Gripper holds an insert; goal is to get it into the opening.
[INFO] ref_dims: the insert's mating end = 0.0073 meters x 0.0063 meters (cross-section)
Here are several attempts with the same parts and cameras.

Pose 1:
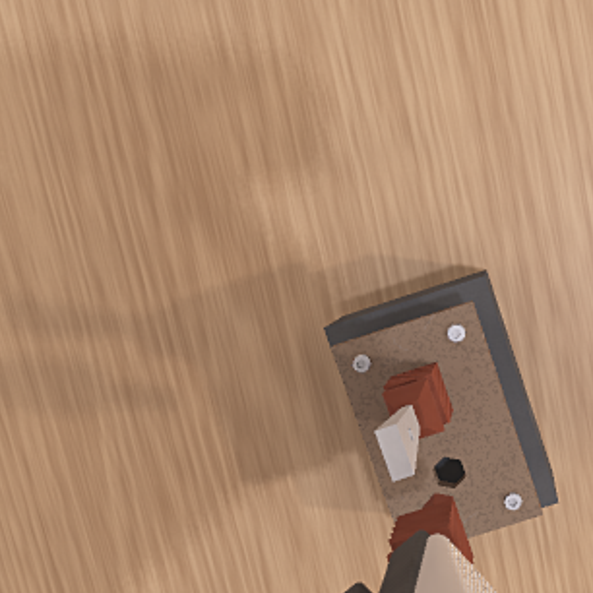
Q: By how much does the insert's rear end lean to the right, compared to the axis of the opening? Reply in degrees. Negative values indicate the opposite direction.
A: 0
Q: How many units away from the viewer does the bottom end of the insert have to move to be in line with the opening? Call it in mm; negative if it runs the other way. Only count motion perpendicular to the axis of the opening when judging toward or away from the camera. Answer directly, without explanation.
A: 0.0
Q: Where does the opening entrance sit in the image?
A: x=449, y=472

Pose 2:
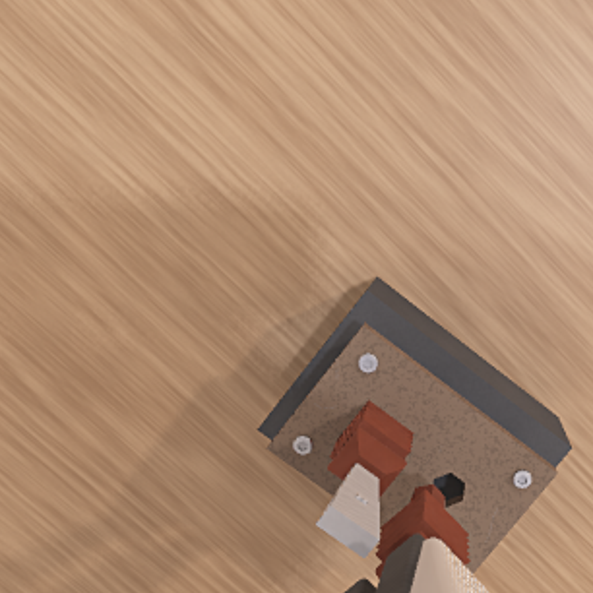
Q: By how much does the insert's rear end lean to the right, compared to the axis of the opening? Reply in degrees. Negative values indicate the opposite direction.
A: 0
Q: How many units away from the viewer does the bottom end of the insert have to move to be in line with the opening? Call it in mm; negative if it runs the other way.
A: 2.3
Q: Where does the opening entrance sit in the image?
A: x=448, y=490

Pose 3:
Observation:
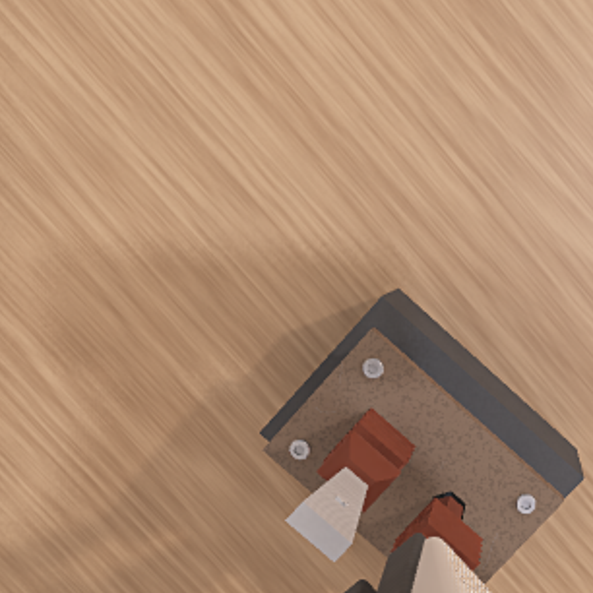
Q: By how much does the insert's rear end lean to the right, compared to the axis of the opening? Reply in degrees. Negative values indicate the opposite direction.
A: 0
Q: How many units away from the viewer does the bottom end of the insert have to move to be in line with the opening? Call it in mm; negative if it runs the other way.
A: 0.1
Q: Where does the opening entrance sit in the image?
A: x=447, y=509

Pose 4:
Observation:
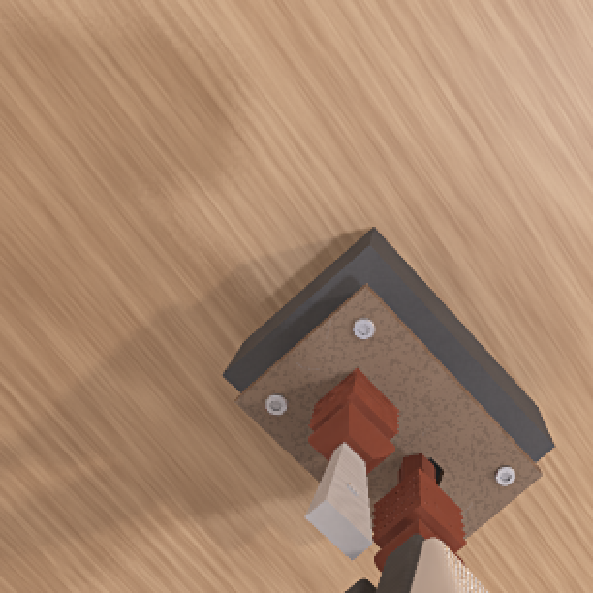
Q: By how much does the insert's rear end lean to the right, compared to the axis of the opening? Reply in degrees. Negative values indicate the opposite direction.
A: 0
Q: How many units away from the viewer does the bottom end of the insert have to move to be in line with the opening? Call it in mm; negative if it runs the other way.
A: 1.8
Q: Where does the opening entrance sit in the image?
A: x=424, y=475

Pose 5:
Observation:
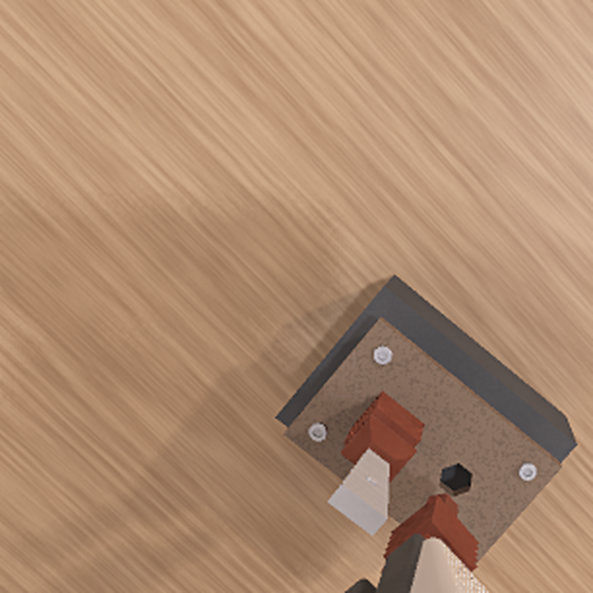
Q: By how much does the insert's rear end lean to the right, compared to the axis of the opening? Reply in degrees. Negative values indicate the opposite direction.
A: -2
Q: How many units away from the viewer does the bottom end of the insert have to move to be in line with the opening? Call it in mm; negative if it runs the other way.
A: 0.5
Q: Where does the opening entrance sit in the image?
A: x=455, y=480
